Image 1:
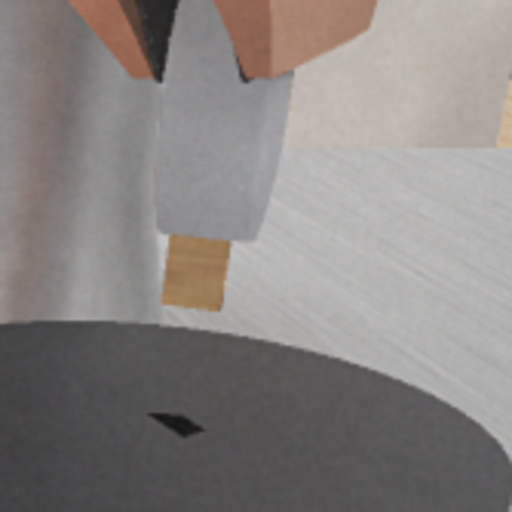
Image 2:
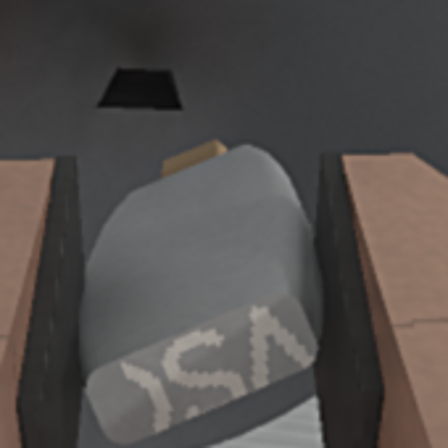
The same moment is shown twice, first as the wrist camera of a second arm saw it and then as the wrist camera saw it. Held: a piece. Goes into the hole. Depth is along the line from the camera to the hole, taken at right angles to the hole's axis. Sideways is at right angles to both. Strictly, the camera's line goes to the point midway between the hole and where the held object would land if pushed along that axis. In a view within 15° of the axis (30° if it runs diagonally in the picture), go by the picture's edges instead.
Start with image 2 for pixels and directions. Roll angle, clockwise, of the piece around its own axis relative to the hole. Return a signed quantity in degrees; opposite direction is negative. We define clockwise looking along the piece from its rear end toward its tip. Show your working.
Across its tip, its midline runs from (158, 183) to (236, 150)
Matched to the hole, that would run from (154, 163) to (239, 170)
So it's rolled about 28° anticlockwise
Final answer: -28
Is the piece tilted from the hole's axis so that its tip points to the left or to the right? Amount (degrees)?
6 deg right
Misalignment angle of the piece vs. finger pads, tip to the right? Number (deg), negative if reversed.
0
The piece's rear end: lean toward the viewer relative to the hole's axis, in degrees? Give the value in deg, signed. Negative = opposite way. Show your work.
Tip at (197, 166)
30 mm back along its center line: (199, 269)
If it were straight, that would be at (272, 321)
The difference has a component of 72.9 px toward the viewer
At about 12.24 px/mm, that's 72.9 / 12.24 = 6.0 mm
Its rear end leans asin(6.0 / 30) = 12° that way, so its tip points away from the viewer
Final answer: 12
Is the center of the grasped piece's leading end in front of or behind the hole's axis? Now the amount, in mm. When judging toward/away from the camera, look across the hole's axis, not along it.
3.5 mm behind
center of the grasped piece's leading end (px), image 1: (196, 308)
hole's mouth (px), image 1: (178, 423)
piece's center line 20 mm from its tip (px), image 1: (216, 157)
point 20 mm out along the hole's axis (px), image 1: (198, 286)
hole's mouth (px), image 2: (142, 89)
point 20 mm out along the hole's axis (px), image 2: (169, 152)
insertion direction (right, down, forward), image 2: [-0.25, -0.22, 0.94]
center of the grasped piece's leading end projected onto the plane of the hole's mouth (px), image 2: (169, 108)
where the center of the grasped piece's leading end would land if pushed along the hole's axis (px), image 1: (178, 433)
